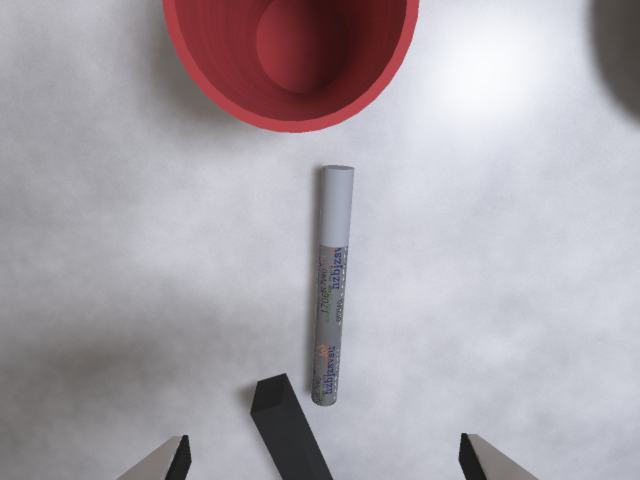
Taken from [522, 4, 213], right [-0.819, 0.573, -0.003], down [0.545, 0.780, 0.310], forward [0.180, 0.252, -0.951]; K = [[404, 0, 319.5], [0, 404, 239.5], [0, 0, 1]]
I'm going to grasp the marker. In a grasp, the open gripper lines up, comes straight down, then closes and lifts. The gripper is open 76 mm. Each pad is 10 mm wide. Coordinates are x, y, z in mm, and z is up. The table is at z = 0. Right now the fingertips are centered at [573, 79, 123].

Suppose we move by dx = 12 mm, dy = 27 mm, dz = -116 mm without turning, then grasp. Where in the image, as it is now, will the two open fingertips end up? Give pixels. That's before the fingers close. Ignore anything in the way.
[267, 327] and [398, 325]

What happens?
It's held firmly, and lifts cleanly.

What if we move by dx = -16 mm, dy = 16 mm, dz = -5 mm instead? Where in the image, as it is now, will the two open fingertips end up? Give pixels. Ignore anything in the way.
[271, 446] and [527, 444]

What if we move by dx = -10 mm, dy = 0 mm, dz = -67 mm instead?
[254, 314] and [428, 313]

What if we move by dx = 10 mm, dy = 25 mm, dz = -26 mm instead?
[236, 447] and [445, 446]

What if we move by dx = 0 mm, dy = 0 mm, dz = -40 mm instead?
[223, 362] and [424, 360]

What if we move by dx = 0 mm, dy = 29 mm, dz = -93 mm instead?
[282, 341] and [428, 340]
